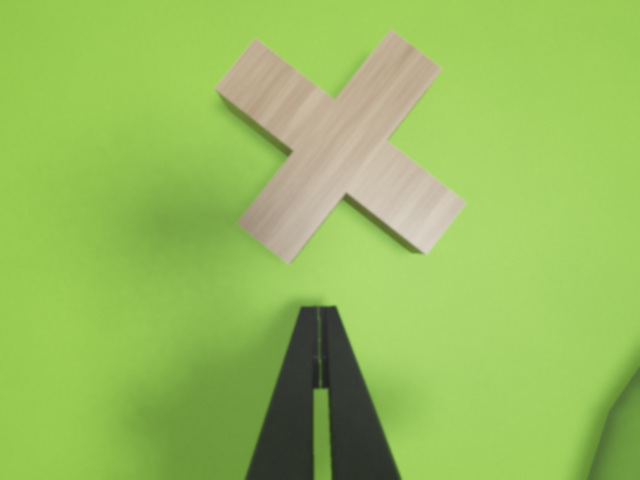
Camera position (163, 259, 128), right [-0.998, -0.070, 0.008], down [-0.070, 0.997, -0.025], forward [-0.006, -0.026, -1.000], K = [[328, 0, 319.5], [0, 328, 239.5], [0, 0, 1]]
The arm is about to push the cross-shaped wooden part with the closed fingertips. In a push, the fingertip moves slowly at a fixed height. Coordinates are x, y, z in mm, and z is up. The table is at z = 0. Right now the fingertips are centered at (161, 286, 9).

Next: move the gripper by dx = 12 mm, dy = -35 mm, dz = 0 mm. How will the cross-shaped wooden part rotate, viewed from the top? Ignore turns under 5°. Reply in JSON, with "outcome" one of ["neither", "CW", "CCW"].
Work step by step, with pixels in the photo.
The push goes from (319, 320) to (292, 221).
In the photo, it goes mostly up.
The center of mass is at (338, 153).
The push's line passes left of the center of mass.
Pushing up, left of the center of mass, turns it clockwise.
Answer: {"outcome": "CW"}
